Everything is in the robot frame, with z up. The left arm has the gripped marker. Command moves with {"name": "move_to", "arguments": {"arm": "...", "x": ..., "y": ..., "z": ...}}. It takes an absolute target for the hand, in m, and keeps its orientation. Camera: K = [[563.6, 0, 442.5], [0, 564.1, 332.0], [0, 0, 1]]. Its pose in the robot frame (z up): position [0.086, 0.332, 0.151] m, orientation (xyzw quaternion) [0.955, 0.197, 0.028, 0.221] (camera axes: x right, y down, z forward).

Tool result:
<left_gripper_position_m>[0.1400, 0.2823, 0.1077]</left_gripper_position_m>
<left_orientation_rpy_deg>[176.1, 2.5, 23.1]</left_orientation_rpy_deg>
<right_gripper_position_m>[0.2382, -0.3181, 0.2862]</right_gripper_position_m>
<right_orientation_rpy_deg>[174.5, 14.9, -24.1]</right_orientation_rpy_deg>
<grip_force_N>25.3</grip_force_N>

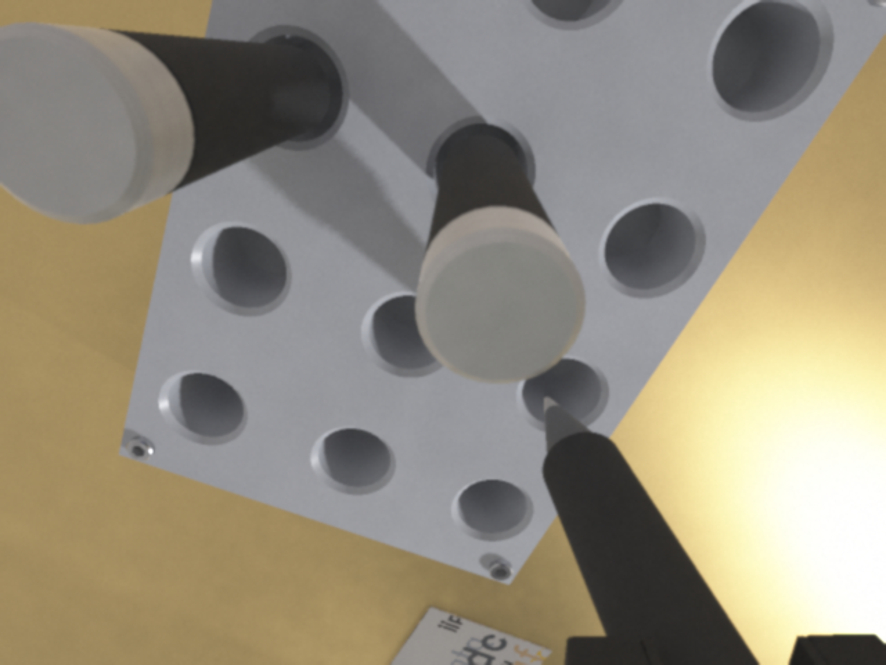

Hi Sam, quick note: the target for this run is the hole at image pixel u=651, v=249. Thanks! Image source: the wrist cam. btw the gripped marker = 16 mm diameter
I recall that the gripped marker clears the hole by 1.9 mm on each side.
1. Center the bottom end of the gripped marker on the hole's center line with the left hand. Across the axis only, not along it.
{"name": "move_to", "arguments": {"arm": "left", "x": 0.1439, "y": 0.3245, "z": 0.1077}}
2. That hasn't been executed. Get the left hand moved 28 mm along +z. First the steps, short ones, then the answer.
Now at [0.1400, 0.2823, 0.1077]
Move by [0.0000, 0.0000, 0.0280]
x: 0.1400 + 0.0000 = 0.1400
y: 0.2823 + 0.0000 = 0.2823
z: 0.1077 + 0.0280 = 0.1357
Final answer: {"name": "move_to", "arguments": {"arm": "left", "x": 0.1400, "y": 0.2823, "z": 0.1357}}
